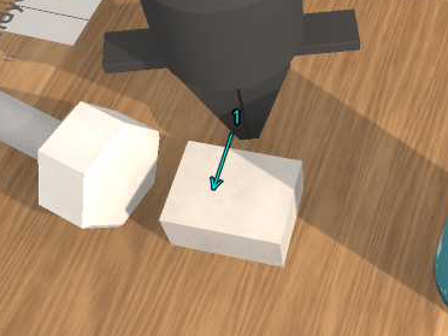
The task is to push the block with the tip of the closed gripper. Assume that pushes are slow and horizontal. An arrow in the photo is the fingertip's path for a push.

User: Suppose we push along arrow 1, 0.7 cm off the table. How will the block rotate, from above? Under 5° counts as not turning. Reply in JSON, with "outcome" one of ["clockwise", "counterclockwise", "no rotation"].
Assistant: {"outcome": "counterclockwise"}
